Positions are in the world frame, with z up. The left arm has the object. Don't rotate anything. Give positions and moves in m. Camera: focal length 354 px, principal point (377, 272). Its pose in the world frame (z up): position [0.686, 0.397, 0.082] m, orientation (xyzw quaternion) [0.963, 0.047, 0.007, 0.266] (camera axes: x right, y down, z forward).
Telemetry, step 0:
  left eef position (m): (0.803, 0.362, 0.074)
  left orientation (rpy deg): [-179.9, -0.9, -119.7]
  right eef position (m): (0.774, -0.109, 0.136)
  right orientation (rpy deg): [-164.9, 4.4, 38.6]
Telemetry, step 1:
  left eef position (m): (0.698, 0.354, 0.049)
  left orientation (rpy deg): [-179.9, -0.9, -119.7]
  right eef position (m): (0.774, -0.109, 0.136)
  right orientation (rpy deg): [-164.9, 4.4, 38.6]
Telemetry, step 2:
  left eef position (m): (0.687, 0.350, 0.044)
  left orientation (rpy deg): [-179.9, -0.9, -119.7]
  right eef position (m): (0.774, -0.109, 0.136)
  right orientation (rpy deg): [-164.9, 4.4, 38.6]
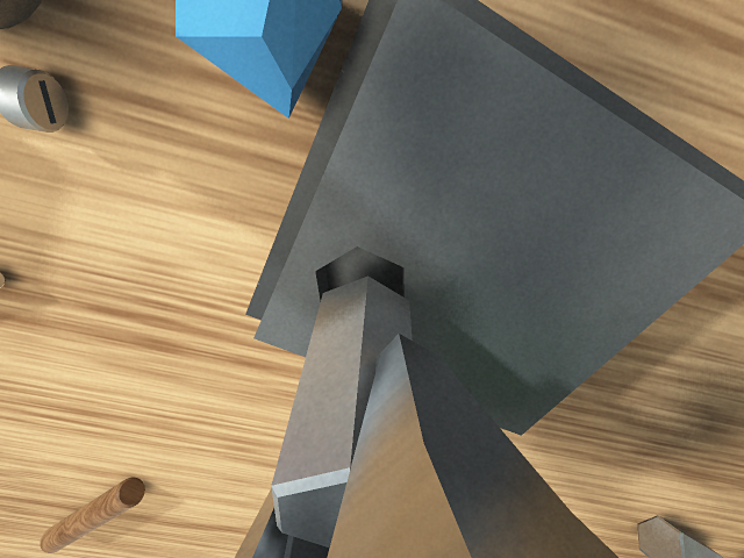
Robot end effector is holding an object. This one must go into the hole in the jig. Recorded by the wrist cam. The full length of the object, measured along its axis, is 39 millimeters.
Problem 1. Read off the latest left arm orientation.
[-179.9, -0.9, -119.7]

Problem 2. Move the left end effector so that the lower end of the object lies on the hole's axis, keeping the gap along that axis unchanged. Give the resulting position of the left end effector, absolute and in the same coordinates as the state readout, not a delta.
(0.686, 0.353, 0.044)
